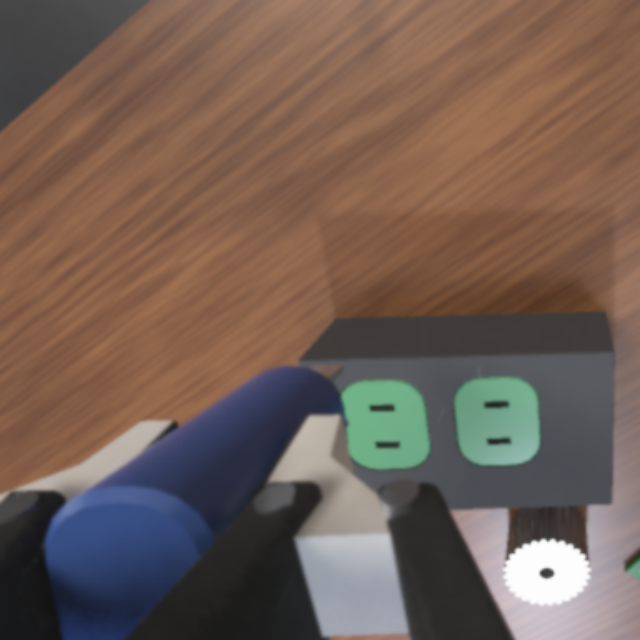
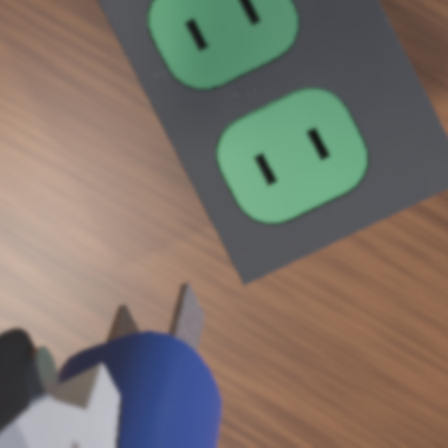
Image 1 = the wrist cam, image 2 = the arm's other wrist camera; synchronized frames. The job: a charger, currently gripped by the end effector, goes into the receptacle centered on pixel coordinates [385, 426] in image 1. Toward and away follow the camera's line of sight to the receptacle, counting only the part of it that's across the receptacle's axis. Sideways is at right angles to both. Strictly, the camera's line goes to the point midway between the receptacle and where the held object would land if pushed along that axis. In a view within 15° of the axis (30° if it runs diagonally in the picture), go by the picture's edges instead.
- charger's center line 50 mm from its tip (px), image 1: (183, 543)
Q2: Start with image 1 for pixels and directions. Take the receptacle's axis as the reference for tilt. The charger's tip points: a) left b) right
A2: b
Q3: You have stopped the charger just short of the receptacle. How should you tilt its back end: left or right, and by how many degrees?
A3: Right, 5°
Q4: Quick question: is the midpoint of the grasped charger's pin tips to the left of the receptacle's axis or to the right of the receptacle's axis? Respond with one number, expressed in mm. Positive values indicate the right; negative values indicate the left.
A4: -15.1
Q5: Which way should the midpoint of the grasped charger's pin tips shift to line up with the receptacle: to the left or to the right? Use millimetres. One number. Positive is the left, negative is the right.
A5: -15.1
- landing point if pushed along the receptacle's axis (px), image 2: (169, 212)
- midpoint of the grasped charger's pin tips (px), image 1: (332, 395)
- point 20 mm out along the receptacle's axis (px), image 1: (362, 473)
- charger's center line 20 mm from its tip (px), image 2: (132, 411)
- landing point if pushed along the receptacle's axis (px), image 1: (373, 335)
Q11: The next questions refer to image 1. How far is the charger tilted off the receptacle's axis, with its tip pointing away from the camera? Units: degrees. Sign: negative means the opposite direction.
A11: +9
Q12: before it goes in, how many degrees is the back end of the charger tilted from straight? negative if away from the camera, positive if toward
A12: +9°
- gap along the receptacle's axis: 29.6 mm
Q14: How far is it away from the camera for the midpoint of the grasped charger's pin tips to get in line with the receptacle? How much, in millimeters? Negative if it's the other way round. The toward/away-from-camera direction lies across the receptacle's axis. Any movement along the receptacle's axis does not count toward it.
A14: +25.3
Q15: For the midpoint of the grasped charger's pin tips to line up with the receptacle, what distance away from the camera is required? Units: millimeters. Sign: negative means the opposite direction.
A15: +25.3
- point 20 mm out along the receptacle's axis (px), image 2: (305, 209)
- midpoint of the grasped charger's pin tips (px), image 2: (161, 308)
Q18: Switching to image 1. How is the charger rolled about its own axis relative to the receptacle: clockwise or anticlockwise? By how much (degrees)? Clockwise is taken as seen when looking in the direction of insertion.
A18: 0°
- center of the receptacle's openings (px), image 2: (291, 156)
